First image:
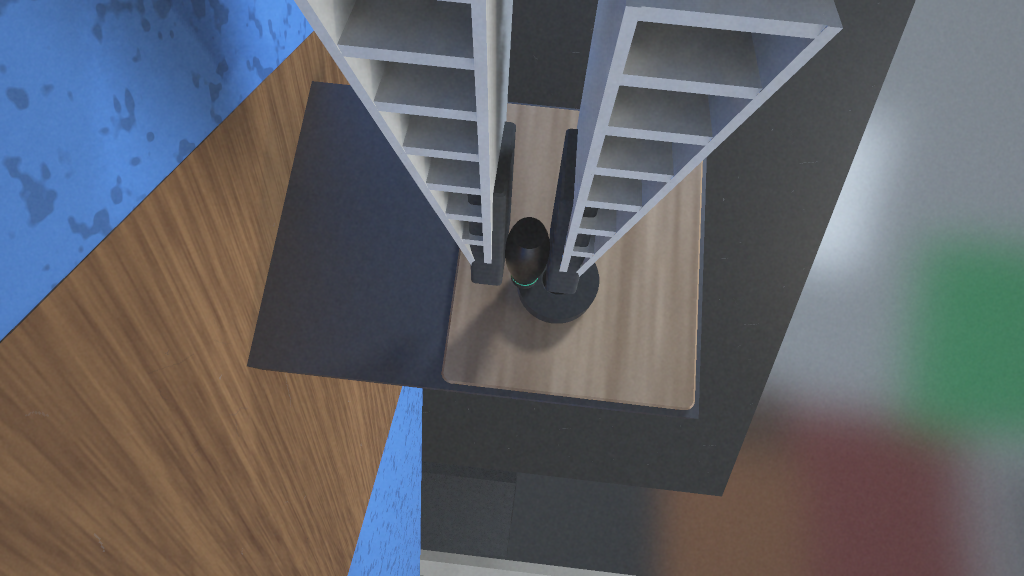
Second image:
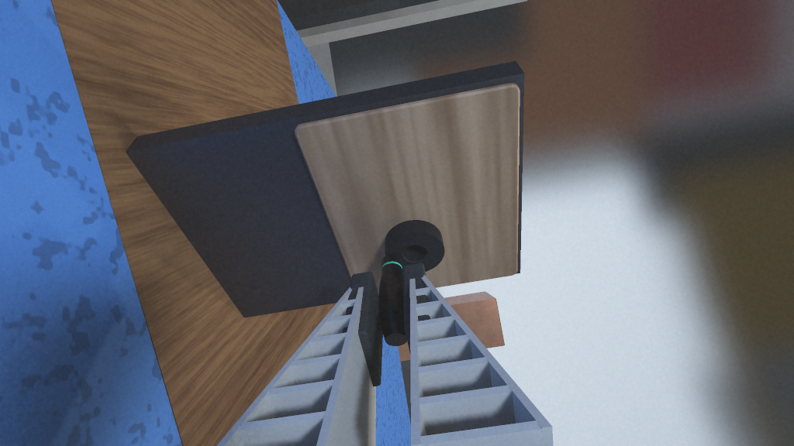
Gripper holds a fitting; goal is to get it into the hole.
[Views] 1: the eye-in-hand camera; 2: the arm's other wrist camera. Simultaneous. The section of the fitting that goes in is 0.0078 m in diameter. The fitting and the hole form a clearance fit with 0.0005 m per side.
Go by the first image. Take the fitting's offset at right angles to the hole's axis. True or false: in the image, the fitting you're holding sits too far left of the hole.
True
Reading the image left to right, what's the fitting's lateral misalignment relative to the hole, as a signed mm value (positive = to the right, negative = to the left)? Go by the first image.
-9 mm
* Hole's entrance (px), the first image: [558, 278]
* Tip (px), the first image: [524, 275]
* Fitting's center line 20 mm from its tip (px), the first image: [526, 253]
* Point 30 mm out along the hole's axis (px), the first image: [570, 244]
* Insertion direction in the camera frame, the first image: [-0.01, 0.24, 0.97]
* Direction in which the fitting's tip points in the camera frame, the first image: [-0.01, 0.24, 0.97]
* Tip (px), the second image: [391, 261]
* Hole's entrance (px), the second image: [415, 254]
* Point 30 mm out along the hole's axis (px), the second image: [423, 318]
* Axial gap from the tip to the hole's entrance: 1 mm
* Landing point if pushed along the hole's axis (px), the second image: [391, 258]
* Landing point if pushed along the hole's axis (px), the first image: [524, 276]
